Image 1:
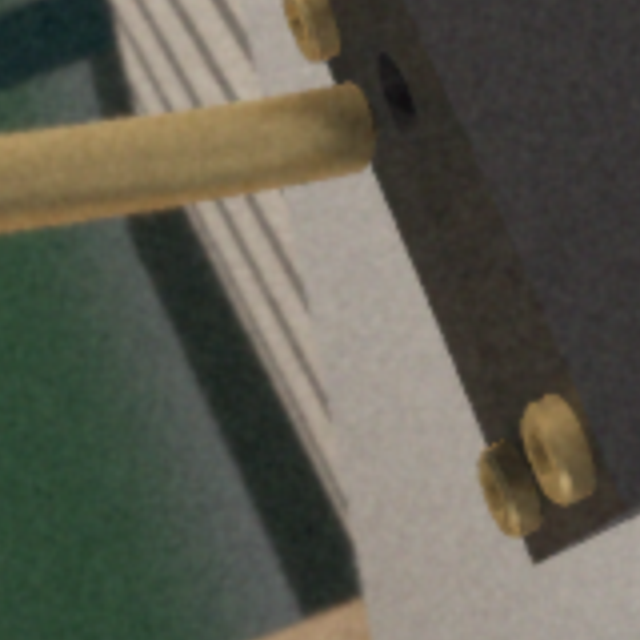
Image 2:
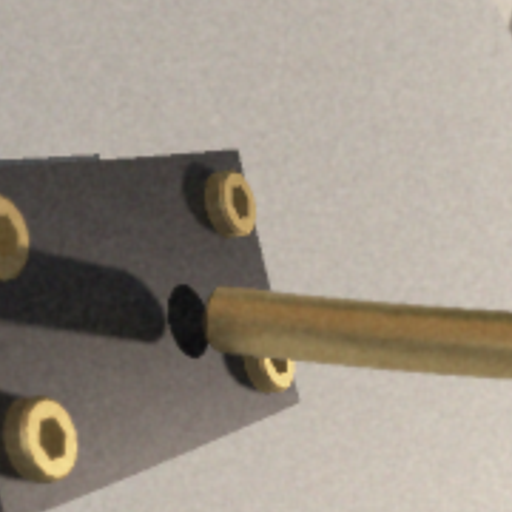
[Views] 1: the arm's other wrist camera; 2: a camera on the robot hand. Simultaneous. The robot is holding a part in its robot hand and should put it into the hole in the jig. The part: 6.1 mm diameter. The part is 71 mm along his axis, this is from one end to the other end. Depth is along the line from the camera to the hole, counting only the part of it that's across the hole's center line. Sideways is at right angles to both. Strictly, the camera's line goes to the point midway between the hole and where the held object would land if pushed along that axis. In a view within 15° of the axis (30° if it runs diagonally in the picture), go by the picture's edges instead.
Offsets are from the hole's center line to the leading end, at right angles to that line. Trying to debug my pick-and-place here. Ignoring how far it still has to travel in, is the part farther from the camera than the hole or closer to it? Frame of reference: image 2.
Closer

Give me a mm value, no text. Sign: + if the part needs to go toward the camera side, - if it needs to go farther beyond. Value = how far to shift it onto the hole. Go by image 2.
-0.6

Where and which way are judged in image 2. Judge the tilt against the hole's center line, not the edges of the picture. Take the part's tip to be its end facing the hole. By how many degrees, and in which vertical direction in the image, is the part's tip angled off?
15° up

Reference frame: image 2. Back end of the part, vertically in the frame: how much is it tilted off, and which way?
15°, down

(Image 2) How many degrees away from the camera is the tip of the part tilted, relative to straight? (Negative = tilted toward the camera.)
-10°

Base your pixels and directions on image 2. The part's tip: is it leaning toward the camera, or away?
toward

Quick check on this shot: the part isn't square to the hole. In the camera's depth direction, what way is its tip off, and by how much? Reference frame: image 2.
Toward the camera, 10°
